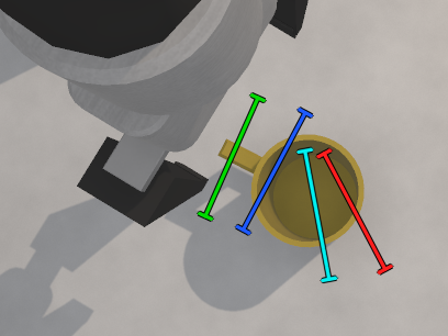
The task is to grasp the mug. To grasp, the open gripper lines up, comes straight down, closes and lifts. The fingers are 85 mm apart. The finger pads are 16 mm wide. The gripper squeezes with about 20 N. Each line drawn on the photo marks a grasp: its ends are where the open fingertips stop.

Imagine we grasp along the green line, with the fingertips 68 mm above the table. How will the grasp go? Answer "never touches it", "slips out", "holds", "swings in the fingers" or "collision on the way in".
holds
